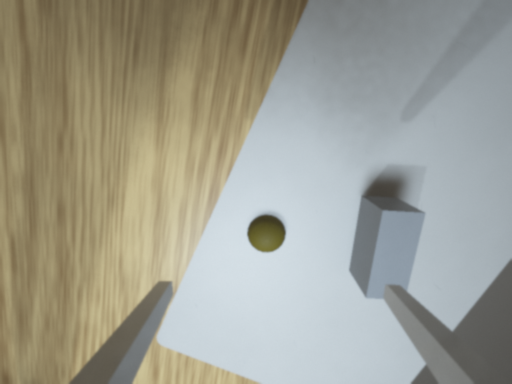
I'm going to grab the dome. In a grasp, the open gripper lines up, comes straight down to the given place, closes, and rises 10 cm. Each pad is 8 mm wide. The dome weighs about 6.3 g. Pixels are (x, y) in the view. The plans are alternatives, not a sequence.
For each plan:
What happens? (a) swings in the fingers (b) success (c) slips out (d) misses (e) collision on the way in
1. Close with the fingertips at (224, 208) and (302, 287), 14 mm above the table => c
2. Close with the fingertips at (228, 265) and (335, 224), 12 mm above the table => c
